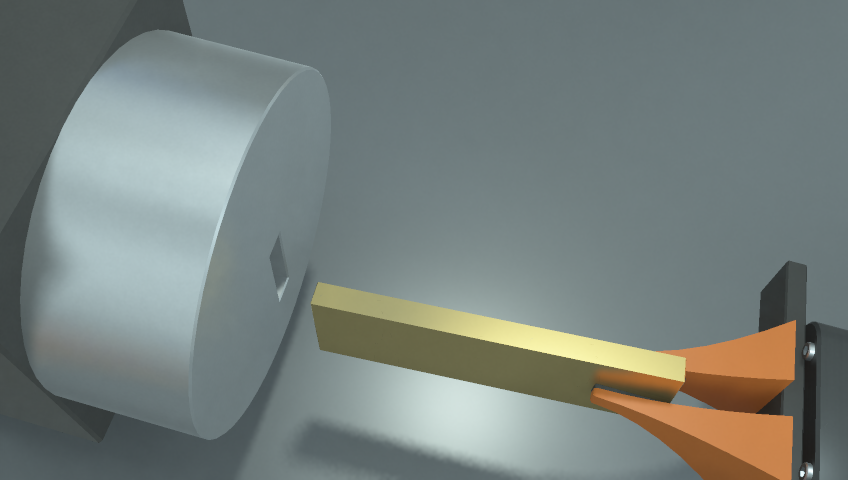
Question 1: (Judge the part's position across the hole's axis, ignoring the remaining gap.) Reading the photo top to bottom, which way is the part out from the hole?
Toward the bottom
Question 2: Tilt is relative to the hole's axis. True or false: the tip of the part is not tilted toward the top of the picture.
True
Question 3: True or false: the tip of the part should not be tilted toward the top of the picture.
False
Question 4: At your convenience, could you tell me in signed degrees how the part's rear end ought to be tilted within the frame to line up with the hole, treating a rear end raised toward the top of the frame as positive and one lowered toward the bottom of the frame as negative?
-4°
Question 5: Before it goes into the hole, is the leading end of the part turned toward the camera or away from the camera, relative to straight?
away
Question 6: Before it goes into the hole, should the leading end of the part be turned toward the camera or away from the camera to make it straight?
toward
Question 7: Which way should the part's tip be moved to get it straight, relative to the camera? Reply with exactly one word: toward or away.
toward
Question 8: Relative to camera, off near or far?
Near
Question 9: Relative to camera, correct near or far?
Far
